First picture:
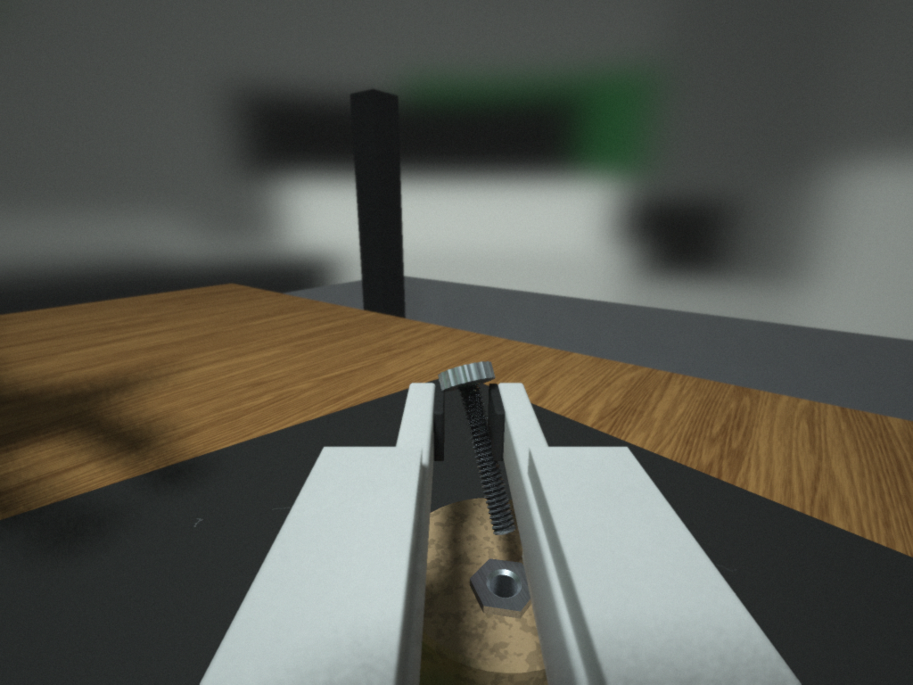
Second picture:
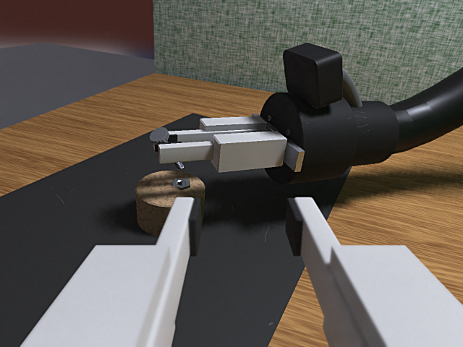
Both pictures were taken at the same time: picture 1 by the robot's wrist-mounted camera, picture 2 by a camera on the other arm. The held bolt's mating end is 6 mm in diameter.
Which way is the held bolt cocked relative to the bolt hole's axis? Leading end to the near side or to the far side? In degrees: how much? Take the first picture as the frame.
Near side, 27°

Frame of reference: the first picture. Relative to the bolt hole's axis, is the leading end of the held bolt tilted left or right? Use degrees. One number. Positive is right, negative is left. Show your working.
Leading end at (505, 531)
30 mm back along its center line: (475, 411)
If it were straight, that would be at (510, 421)
The difference has a component of 38.1 px left
At about 4.19 px/mm, that's 38.1 / 4.19 = 9.1 mm
Its rear end leans asin(9.1 / 30) = 18° that way, so its leading end points right
Answer: 18
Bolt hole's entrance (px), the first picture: (503, 583)
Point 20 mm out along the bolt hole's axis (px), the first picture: (507, 517)
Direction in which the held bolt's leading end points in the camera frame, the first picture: [0.23, 0.95, -0.18]
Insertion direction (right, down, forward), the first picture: [0.00, 0.95, 0.31]
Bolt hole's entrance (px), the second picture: (181, 182)
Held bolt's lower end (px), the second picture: (180, 167)
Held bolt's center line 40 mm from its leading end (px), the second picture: (159, 135)
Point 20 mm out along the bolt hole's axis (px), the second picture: (181, 162)
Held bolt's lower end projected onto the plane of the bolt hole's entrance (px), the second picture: (180, 182)
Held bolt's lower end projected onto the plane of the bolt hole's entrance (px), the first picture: (502, 580)
